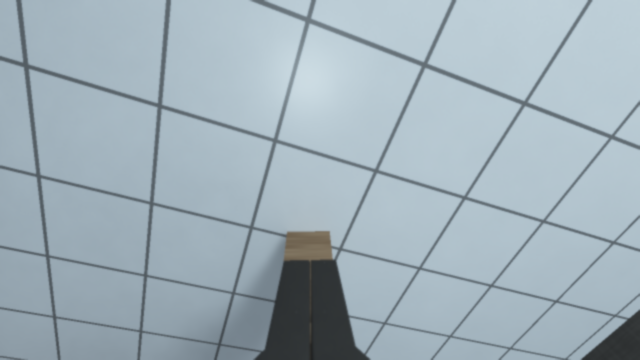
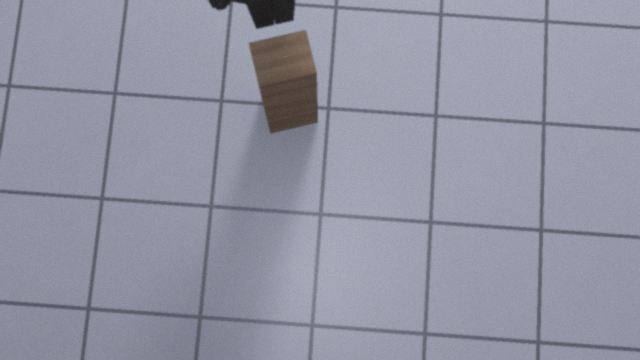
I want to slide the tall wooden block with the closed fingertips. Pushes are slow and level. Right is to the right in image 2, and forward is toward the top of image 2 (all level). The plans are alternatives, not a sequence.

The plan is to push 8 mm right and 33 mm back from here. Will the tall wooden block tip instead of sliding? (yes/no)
yes

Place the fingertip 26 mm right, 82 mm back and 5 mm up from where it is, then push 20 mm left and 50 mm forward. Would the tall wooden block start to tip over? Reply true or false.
true

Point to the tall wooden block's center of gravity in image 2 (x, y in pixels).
(286, 86)

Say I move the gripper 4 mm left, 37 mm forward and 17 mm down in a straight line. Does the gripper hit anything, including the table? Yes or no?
No

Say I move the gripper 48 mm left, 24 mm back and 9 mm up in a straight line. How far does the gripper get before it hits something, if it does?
All the way

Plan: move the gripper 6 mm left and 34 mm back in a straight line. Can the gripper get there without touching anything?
No.
